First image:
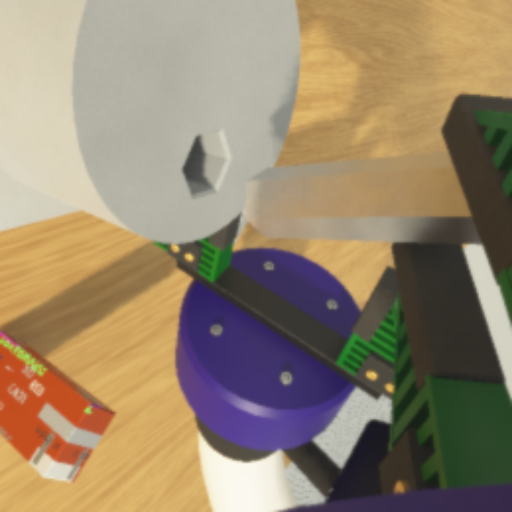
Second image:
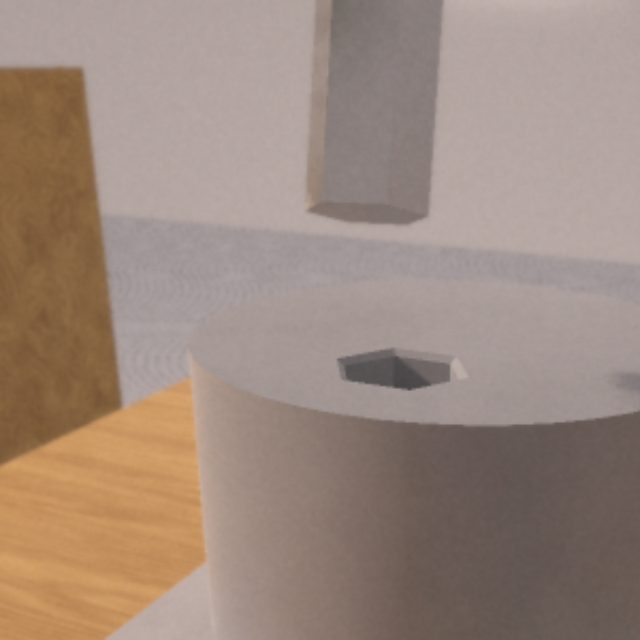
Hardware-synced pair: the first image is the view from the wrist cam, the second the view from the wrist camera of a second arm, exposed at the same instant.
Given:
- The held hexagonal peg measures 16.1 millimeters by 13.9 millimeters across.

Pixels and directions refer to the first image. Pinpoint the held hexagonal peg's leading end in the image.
(265, 202)
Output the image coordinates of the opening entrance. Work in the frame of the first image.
(208, 164)
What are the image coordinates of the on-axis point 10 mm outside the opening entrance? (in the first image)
(239, 173)
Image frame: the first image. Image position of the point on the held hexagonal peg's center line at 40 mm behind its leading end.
(444, 197)
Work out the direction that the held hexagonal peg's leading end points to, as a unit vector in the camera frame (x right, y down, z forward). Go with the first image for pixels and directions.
[-0.74, 0.05, 0.67]
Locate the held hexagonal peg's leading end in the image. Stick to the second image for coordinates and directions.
(366, 213)
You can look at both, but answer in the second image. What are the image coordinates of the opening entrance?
(401, 367)
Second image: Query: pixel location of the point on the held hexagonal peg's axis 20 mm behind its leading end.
(376, 47)
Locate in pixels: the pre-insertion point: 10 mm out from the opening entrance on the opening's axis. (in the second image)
(402, 295)
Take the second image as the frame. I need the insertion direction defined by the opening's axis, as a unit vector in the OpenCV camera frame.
[-0.02, 0.90, 0.43]
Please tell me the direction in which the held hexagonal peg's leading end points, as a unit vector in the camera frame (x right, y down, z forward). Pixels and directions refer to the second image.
[-0.07, 0.99, 0.13]
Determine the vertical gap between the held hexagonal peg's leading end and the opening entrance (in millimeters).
20.7 mm
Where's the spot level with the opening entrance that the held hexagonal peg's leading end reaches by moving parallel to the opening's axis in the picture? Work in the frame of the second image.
(366, 371)
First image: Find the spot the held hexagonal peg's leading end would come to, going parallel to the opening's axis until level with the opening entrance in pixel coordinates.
(198, 180)
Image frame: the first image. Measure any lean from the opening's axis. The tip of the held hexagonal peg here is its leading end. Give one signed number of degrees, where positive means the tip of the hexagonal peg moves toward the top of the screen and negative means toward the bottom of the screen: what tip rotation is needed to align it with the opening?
15
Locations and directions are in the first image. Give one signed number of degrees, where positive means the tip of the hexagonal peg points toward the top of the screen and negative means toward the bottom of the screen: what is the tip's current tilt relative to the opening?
-15
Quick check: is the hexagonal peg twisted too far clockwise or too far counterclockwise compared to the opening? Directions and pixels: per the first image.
counterclockwise
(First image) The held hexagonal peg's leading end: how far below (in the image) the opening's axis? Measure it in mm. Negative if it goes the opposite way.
4.8
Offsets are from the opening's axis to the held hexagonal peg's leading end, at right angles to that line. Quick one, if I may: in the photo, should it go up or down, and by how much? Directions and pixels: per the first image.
Up, 4.8 mm
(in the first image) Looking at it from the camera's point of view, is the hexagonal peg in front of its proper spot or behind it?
front
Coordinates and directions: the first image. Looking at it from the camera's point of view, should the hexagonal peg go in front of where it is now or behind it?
behind
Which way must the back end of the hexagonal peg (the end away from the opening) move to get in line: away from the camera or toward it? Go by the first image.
Away from the camera
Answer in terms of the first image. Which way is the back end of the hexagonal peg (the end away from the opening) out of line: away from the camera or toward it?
Toward it
